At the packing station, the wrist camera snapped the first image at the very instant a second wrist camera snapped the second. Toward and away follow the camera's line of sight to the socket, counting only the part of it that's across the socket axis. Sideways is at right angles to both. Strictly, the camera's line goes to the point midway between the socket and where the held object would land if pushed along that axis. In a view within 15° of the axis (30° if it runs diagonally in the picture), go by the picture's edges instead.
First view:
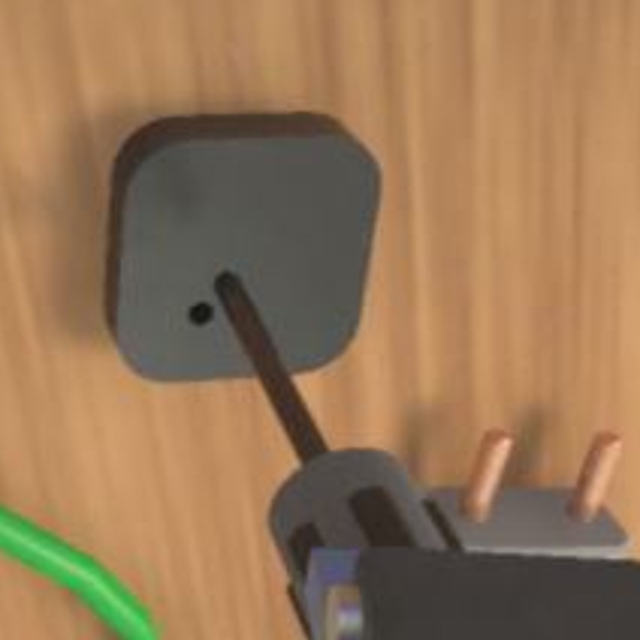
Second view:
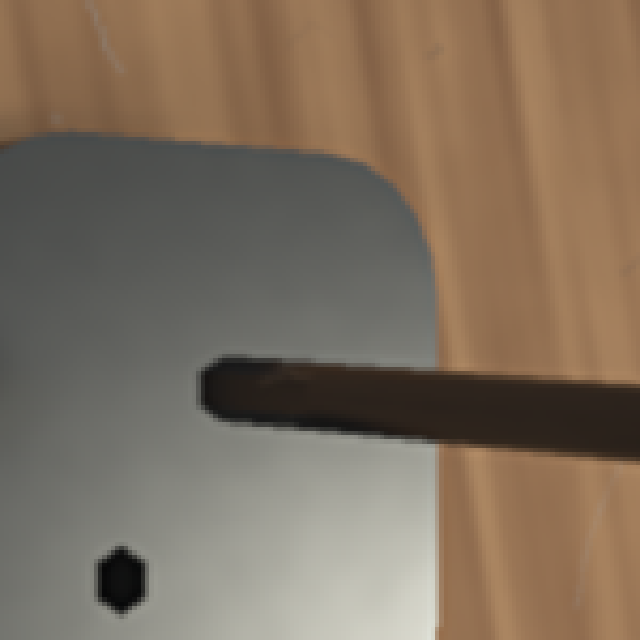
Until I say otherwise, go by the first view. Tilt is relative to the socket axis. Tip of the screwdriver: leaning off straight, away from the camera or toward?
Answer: Toward
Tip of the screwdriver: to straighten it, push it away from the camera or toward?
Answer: Away
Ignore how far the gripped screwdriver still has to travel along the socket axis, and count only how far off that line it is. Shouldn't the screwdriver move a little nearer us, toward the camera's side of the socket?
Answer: No
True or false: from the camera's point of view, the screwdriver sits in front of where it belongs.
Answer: True
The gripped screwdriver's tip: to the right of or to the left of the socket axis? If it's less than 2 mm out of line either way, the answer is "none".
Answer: Right
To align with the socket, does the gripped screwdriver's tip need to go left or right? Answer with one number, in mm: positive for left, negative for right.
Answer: 5
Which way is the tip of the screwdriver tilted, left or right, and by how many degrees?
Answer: Right, 2 degrees
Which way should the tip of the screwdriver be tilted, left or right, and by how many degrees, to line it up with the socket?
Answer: Left, 2 degrees
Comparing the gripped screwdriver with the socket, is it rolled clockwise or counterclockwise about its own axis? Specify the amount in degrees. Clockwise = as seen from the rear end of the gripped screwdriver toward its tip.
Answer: 0°
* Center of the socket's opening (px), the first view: [201, 313]
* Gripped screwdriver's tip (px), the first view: [225, 281]
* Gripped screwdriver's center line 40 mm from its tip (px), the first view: [328, 482]
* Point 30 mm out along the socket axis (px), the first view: [266, 432]
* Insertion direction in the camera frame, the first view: [-0.18, -0.50, 0.84]
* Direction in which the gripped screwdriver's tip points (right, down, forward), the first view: [-0.18, -0.57, 0.80]
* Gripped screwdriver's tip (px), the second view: [219, 388]
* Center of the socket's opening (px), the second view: [121, 580]
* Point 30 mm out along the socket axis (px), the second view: [459, 593]
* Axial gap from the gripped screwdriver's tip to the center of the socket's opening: 11 mm
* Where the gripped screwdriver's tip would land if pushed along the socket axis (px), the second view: [111, 395]
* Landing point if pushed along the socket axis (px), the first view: [203, 244]
